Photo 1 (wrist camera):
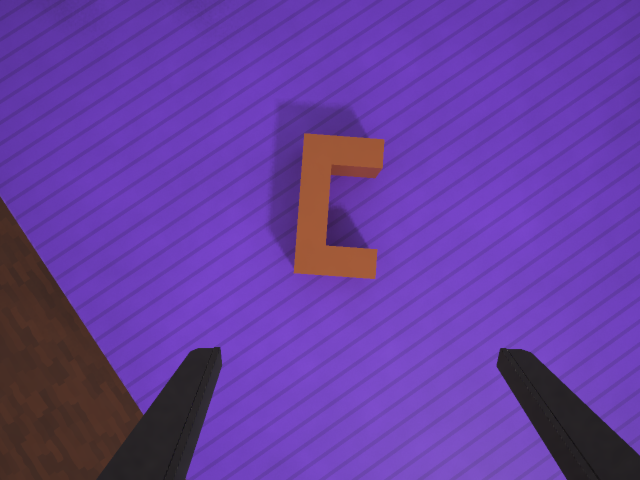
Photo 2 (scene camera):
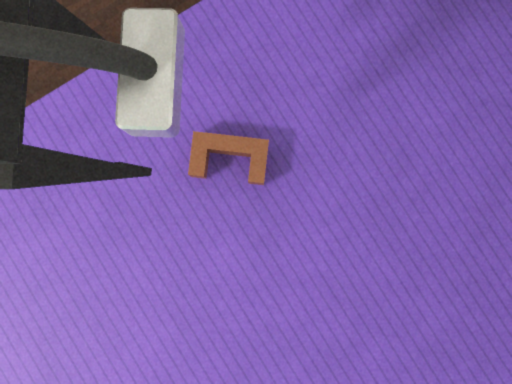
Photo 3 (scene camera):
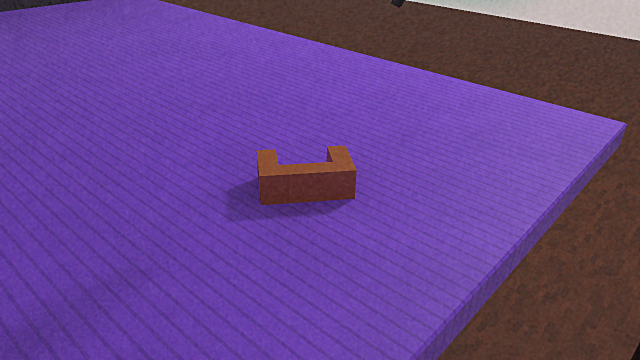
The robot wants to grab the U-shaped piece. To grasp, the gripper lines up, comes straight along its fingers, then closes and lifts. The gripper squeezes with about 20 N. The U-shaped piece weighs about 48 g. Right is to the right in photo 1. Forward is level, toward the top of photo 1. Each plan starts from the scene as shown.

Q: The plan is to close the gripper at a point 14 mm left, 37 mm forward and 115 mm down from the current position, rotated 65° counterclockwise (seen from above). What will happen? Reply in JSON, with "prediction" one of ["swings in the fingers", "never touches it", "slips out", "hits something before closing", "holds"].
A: {"prediction": "never touches it"}

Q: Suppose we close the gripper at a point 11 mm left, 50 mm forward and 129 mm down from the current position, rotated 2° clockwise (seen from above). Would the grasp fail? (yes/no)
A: no

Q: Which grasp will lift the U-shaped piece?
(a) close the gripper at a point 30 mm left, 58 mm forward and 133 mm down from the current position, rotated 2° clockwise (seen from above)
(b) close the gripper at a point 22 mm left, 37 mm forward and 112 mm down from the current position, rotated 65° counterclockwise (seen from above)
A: (a)
